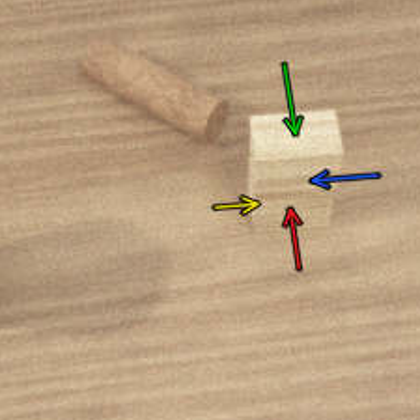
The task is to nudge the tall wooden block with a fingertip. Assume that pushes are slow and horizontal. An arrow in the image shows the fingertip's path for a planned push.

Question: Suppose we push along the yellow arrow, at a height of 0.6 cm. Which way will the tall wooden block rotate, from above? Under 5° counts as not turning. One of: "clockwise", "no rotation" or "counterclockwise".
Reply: no rotation
